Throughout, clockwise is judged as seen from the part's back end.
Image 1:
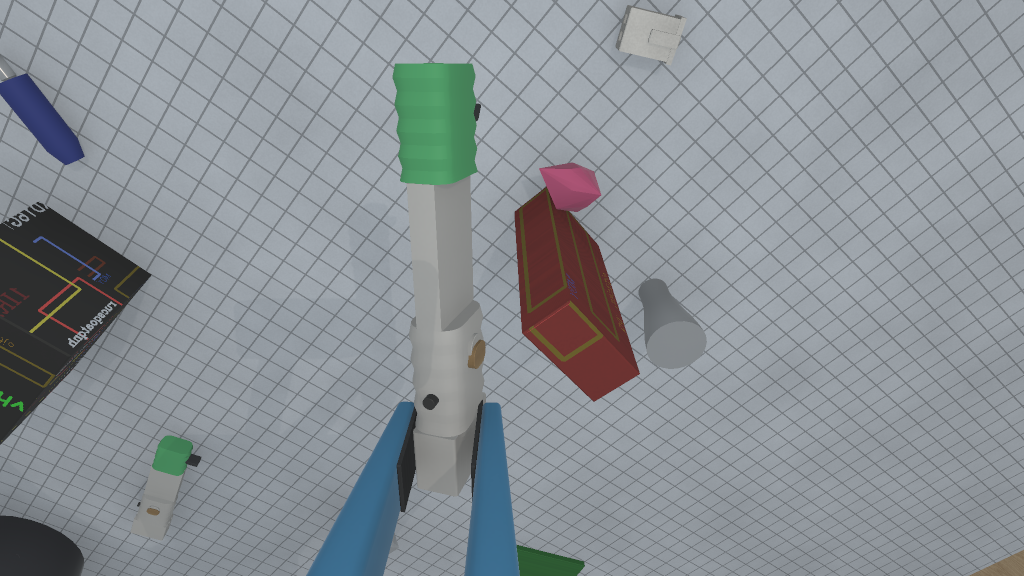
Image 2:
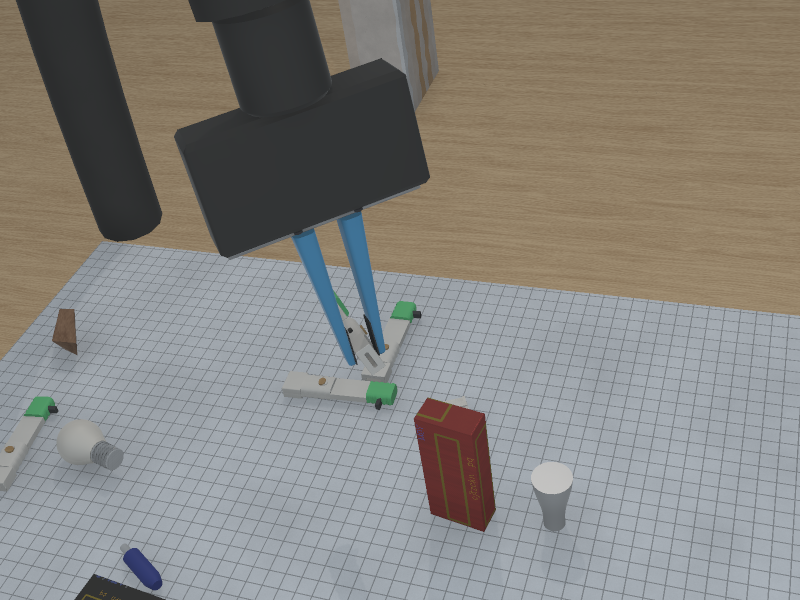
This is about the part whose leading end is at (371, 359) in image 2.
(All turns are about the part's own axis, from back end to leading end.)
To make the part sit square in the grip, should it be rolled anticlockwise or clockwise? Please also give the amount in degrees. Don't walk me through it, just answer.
17° anticlockwise
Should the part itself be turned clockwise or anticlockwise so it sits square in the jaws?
anticlockwise
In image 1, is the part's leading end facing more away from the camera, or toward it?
away
